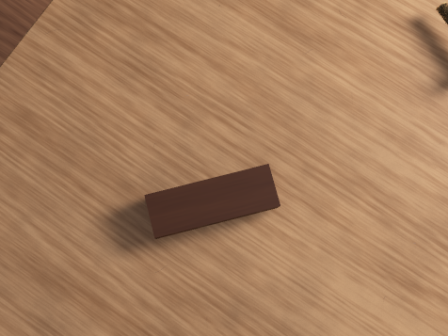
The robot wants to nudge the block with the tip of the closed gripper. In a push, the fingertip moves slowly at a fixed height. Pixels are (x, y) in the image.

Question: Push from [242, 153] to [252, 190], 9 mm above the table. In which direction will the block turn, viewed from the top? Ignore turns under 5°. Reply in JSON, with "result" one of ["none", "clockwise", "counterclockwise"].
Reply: {"result": "clockwise"}
